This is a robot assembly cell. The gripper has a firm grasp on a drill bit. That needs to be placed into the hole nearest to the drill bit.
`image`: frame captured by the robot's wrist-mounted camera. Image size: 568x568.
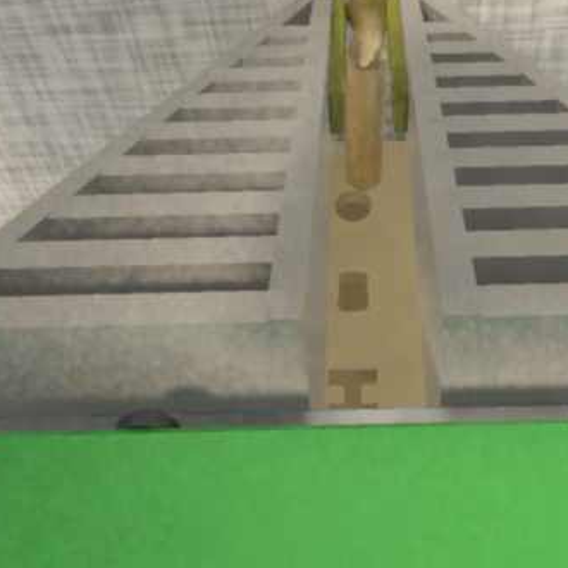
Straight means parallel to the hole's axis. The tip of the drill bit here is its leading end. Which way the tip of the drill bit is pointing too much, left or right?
It points too much to the left.

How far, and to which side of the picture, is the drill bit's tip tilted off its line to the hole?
1.6° to the left

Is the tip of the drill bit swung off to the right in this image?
No.

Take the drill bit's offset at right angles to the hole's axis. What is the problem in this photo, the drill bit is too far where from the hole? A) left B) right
B

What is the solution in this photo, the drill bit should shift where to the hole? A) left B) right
A

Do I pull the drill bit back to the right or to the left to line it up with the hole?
left

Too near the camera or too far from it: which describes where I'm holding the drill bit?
Too far from it.

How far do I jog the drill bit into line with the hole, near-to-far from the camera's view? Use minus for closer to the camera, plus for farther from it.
-1.3 mm

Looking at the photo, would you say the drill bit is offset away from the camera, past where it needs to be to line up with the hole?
Yes
